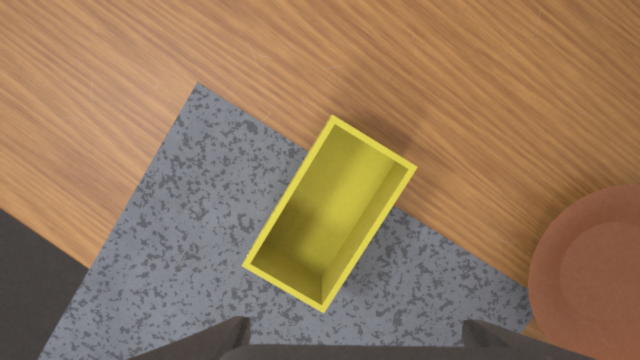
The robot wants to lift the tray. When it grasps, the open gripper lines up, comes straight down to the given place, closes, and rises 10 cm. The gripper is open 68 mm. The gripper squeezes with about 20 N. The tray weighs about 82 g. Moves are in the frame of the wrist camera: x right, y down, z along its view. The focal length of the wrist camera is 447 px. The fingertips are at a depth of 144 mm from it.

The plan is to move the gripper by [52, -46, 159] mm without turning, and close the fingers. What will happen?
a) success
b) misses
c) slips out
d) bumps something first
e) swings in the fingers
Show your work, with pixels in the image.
Open fingertips: [364, 182] and [464, 184]
Their height above the table: 34 mm
Way in: clear.
The fingers overlap it by 21 mm from their tips.
Width at the pads: 12 mm
Once gripped, the pads press on it about 15° from head-on.
Weight: about 82 g
Center of mass: [327, 207], 49 mm horizontally from the middle of where it's gripped
The pads can hold that.
Answer: a

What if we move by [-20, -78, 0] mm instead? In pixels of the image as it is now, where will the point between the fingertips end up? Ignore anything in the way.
[293, 88]

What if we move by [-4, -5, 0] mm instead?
[344, 312]

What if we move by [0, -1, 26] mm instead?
[351, 303]

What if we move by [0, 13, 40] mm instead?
[348, 329]

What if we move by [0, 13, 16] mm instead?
[352, 350]

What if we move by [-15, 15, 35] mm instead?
[310, 337]
